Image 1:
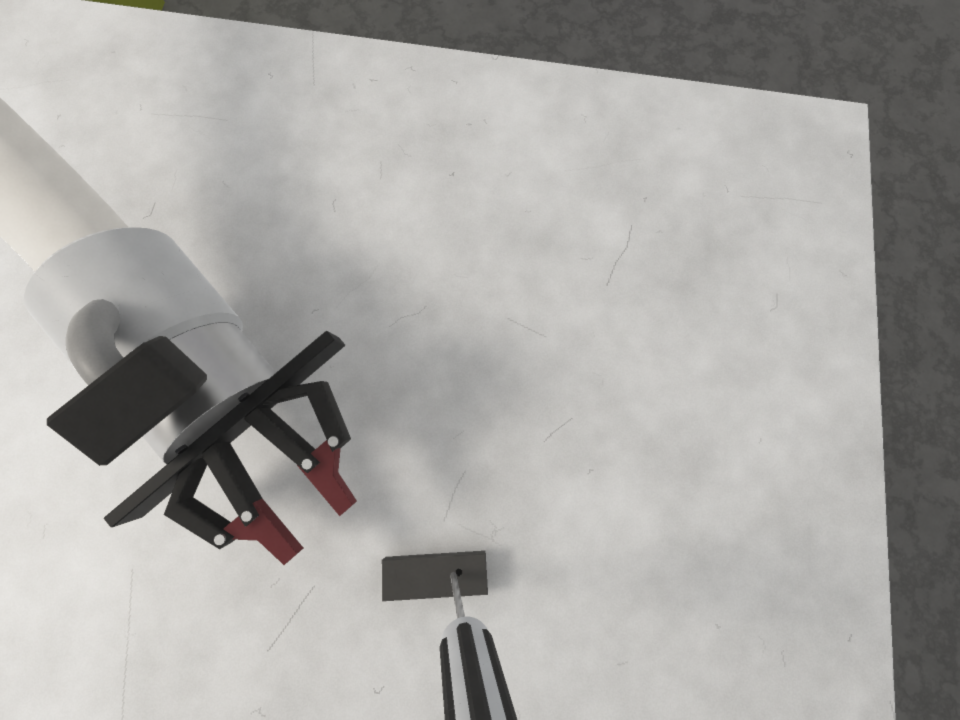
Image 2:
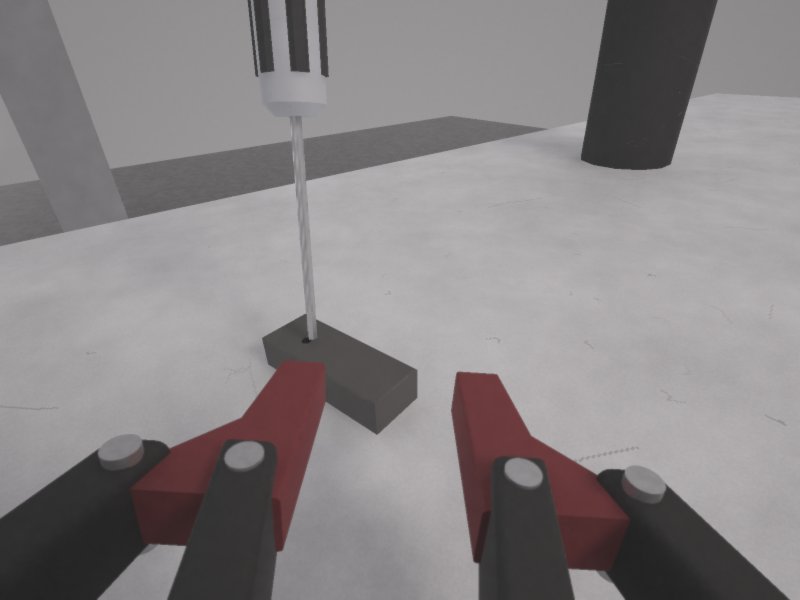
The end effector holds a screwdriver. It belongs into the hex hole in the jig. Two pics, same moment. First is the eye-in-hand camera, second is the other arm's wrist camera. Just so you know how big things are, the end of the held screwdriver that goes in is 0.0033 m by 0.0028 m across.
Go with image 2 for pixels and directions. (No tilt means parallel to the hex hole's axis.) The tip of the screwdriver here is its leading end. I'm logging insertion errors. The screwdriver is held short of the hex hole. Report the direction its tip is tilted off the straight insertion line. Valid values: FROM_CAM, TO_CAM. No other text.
TO_CAM

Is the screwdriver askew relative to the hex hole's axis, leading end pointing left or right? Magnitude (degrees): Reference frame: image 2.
4° left

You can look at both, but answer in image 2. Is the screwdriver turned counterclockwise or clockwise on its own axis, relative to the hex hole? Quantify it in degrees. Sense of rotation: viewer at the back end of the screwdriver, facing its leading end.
Can't tell exactly from this view: probably between 14° clockwise and 22° counterclockwise. A closer look or another angle would help.

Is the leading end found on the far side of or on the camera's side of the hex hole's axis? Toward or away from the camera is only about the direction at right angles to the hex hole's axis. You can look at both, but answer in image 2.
Camera's side
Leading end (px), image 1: (453, 574)
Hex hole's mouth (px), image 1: (458, 572)
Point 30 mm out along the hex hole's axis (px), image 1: (456, 583)
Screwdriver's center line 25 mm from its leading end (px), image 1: (456, 593)
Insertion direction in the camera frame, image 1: [0.00, 0.25, 0.97]
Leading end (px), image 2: (312, 338)
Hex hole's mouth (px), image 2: (306, 340)
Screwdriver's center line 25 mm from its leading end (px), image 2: (307, 266)
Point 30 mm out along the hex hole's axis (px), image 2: (292, 260)
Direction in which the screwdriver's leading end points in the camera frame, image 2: [0.00, 0.94, 0.34]
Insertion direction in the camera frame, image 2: [0.03, 0.86, 0.51]
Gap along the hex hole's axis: 1.7 mm
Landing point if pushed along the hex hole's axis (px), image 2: (313, 342)
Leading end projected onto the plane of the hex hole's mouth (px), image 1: (453, 574)
